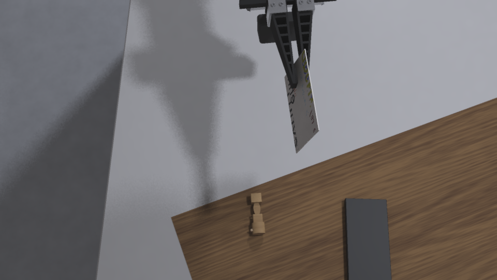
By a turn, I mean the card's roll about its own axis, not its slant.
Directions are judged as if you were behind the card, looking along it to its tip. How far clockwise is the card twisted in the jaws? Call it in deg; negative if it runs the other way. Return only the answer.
-17
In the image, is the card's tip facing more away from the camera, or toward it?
Toward
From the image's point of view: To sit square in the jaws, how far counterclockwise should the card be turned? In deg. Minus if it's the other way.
17
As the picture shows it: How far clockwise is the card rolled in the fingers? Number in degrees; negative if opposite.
17
